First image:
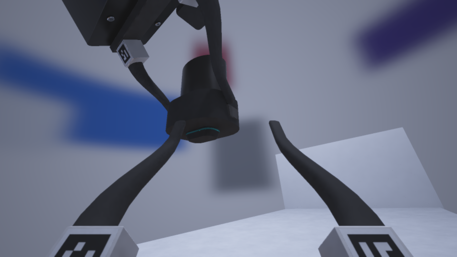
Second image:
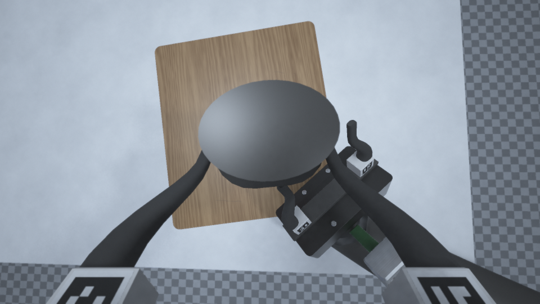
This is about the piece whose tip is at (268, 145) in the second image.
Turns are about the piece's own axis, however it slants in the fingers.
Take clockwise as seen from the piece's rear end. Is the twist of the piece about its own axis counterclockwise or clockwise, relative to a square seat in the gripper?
counterclockwise
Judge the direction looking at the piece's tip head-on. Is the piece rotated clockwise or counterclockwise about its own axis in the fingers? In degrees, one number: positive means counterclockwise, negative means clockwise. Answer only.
-5
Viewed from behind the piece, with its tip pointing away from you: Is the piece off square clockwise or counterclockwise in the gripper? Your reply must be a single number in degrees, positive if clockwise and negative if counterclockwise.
-5
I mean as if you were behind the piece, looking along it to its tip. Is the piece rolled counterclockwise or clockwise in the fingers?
counterclockwise
